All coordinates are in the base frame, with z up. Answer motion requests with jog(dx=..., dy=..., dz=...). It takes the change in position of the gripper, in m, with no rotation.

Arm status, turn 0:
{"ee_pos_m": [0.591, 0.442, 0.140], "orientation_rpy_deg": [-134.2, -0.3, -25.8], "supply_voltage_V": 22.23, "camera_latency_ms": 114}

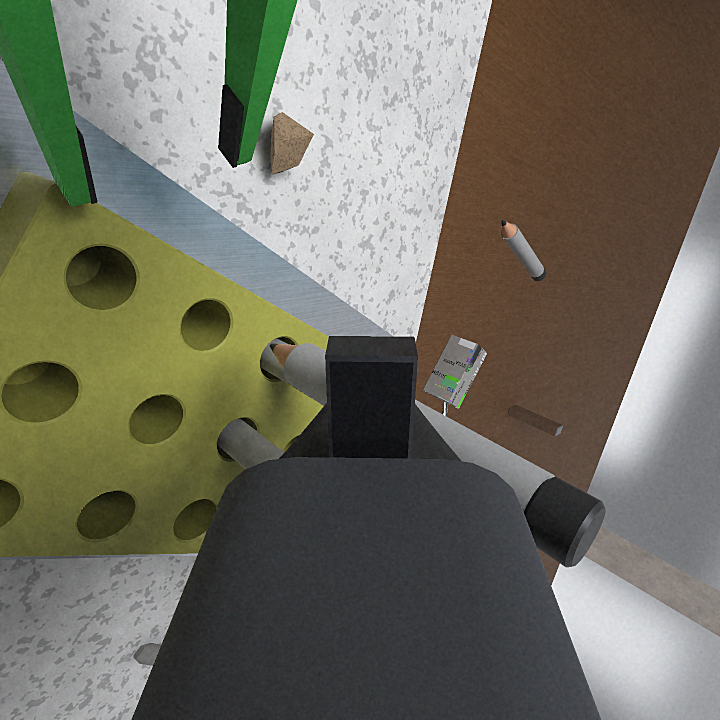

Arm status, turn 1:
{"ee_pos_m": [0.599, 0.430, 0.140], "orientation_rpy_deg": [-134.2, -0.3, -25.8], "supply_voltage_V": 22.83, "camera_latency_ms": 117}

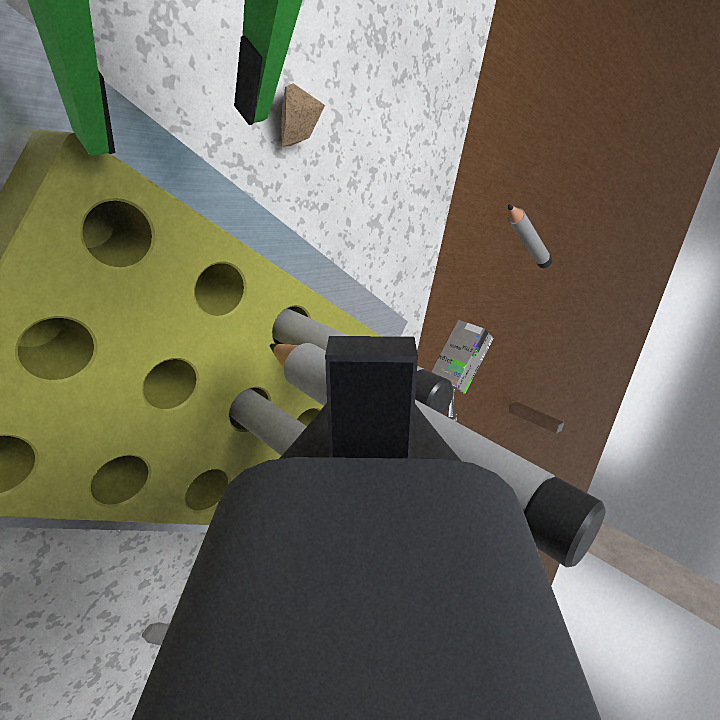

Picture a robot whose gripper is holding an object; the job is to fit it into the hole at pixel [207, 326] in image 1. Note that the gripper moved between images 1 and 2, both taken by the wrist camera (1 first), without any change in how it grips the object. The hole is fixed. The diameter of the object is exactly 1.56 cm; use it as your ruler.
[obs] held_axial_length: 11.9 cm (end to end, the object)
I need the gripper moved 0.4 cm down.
jog(dx=0.000, dy=0.000, dz=-0.004)
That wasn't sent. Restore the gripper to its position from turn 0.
jog(dx=-0.008, dy=0.012, dz=0.000)
